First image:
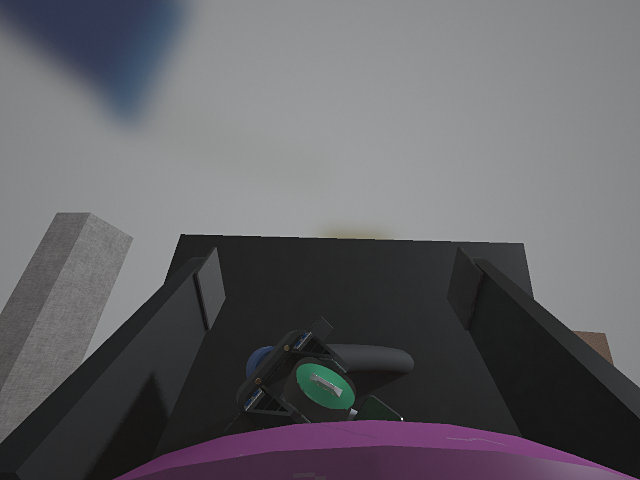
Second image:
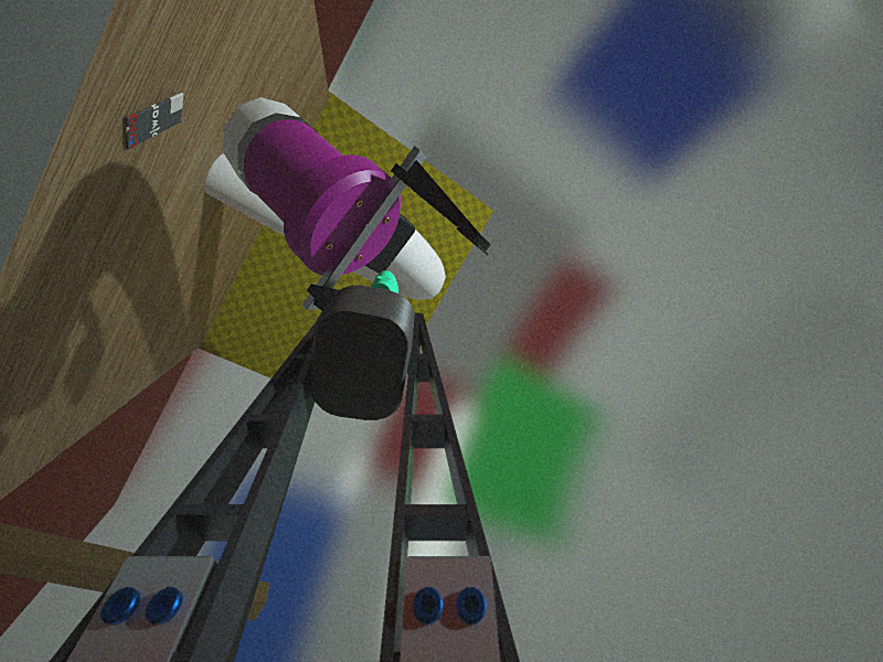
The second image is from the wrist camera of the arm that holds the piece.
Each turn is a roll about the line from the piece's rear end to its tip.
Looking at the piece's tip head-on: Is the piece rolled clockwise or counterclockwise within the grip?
Counterclockwise
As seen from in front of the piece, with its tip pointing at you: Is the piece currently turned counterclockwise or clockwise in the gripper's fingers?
Counterclockwise
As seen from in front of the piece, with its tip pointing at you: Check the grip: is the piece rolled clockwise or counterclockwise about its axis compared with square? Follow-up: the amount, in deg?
Counterclockwise, 11.4 degrees
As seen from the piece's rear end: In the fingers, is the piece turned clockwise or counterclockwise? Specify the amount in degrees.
Clockwise, 11.4 degrees
